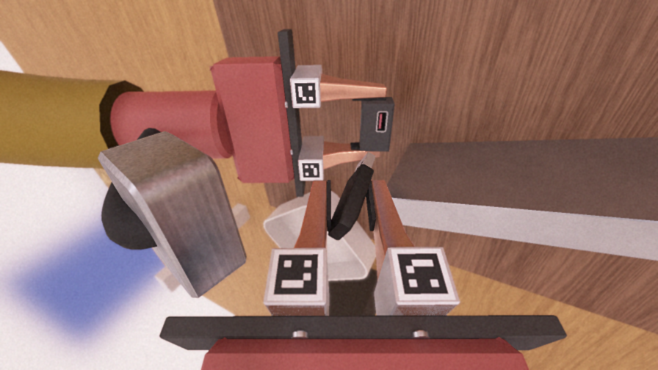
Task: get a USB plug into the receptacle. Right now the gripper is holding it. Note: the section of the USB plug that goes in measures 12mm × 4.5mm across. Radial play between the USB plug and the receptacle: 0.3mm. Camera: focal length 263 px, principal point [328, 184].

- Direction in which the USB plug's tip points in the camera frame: [0.33, -0.69, 0.64]
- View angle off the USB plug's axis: 42.0°
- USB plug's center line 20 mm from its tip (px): [356, 187]
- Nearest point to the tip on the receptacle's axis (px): [389, 154]

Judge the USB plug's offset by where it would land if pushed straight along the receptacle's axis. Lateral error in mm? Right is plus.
-12.2 mm

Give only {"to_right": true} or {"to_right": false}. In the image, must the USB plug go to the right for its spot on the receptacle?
{"to_right": true}

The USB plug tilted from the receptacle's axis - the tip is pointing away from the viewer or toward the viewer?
Toward
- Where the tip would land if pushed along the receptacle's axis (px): [363, 127]
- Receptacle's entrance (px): [381, 121]

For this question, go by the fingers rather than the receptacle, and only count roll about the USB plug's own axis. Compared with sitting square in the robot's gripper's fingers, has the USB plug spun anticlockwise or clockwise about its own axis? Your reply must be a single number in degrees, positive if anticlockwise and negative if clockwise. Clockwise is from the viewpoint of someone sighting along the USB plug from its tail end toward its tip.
-25.2

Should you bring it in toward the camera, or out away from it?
In toward the camera

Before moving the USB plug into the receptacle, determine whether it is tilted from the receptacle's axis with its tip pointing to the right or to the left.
Right

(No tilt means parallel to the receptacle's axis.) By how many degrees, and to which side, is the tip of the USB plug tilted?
17.5° to the right
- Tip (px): [366, 160]
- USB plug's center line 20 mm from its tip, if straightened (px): [367, 181]

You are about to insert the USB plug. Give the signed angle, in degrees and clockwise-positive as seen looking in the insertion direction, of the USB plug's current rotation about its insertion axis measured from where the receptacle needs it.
+27.8°

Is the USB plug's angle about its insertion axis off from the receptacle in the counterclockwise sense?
No.

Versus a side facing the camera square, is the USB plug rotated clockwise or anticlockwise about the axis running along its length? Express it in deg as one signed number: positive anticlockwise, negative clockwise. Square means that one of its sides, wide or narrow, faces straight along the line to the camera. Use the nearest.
-14.2
